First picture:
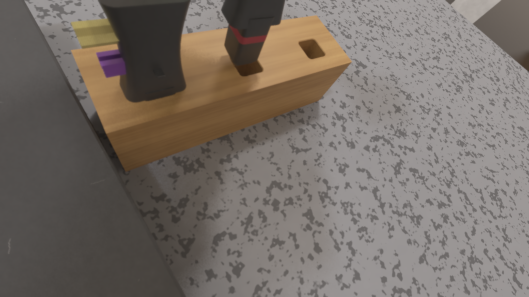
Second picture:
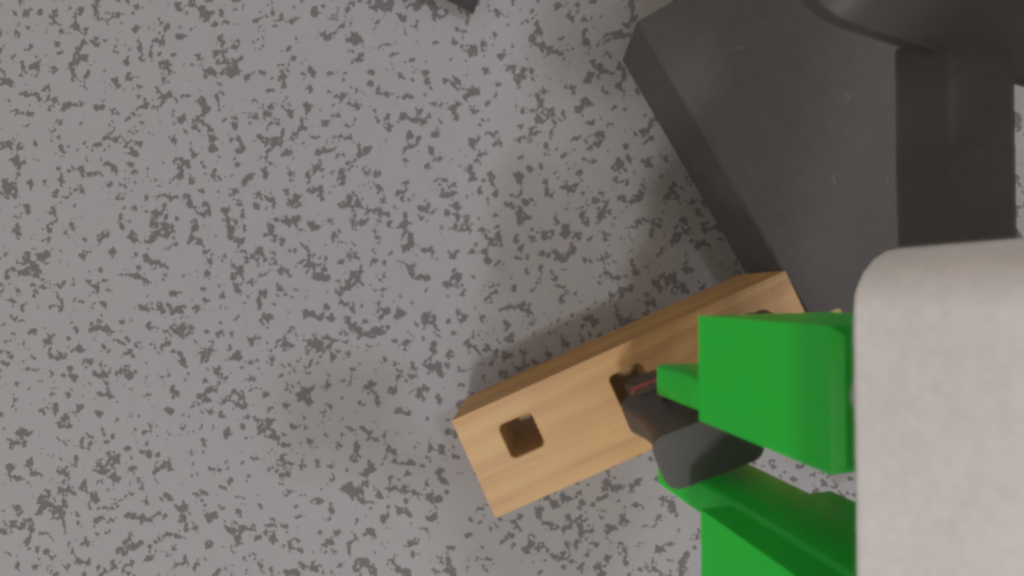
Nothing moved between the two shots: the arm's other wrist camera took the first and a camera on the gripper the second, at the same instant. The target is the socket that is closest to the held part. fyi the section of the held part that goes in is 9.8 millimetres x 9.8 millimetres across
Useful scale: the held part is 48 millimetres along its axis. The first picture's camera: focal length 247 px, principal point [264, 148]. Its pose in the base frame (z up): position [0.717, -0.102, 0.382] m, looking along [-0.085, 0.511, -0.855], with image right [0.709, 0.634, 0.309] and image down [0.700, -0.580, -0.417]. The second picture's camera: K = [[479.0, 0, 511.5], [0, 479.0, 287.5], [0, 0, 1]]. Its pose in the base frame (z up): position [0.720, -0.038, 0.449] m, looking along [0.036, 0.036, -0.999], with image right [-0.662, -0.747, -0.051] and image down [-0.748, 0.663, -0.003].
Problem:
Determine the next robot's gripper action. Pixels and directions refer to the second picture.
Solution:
Turn the held part 2 deg counterclockwise, as seen from its back end. Shift the held part 3.1 mm left and 0.6 mm up in the image. Then guide it straight in.
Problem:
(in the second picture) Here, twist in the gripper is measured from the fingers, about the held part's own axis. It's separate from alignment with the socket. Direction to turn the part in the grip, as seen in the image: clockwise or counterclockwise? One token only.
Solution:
clockwise
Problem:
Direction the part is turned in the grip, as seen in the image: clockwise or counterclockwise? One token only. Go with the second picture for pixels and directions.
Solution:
counterclockwise
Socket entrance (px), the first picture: [246, 63]
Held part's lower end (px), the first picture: [239, 56]
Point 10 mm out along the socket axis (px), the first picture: [254, 42]
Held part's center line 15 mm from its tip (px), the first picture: [250, 20]
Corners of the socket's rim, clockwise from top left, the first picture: [228, 55], [251, 51], [264, 71], [241, 76]
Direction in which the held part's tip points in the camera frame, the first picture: [-0.31, 0.42, 0.86]
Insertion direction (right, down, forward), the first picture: [-0.31, 0.42, 0.86]
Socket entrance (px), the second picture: [632, 386]
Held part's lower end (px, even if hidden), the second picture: [645, 390]
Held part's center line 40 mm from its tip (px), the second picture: [693, 435]
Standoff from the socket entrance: 2.2 mm
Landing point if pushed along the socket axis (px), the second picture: [643, 388]
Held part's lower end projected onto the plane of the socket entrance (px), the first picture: [238, 60]
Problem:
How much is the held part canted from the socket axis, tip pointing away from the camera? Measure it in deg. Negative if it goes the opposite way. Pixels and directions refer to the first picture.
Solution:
0
